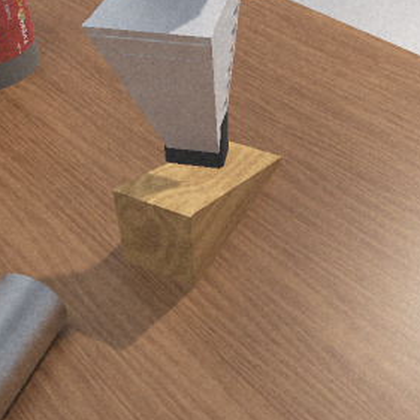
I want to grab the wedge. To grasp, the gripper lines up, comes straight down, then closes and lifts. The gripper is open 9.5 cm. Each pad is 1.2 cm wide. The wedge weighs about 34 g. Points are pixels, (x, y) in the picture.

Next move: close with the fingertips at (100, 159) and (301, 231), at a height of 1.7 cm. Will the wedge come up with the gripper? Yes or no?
Yes
